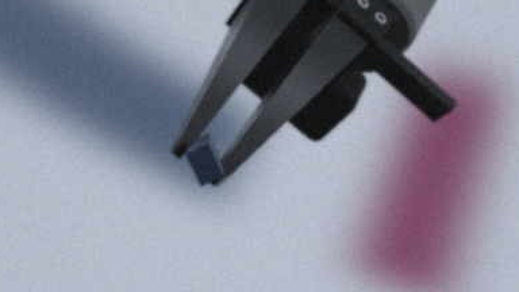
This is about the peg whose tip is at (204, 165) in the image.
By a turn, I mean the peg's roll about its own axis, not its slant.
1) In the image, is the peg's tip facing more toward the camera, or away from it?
toward
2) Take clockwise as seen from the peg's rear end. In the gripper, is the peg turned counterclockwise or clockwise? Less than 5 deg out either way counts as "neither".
counterclockwise
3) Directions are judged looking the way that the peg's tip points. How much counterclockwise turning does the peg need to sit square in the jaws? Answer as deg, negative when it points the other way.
-26
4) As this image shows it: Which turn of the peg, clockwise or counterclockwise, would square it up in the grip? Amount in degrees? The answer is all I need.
26 deg counterclockwise
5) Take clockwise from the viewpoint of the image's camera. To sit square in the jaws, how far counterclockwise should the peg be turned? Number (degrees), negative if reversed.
+26
